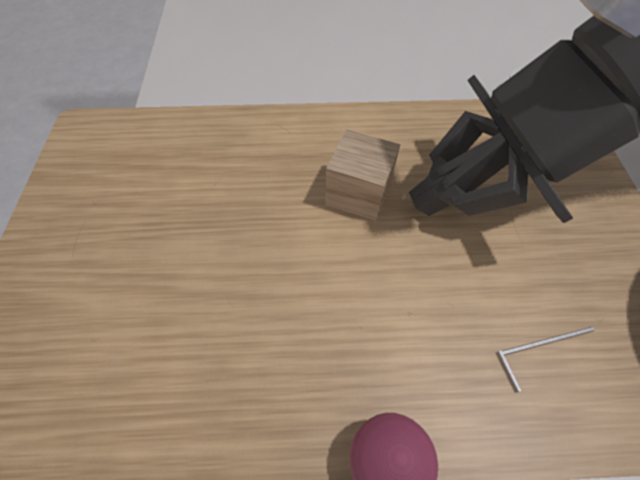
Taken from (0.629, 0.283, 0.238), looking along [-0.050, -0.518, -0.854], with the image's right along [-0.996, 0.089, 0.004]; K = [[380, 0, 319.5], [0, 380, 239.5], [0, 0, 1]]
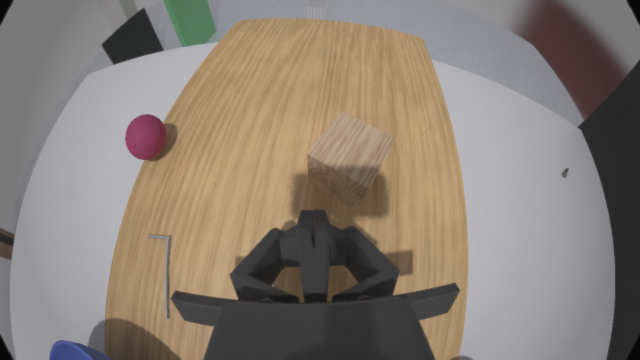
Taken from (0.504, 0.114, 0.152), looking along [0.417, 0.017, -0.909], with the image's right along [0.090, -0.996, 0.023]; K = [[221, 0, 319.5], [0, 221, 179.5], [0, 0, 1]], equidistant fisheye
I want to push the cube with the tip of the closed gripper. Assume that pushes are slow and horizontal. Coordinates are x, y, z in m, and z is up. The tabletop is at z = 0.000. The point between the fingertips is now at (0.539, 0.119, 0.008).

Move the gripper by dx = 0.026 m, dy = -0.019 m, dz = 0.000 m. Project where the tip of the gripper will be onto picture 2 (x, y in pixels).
(343, 190)

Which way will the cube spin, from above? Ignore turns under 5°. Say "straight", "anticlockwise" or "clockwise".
anticlockwise
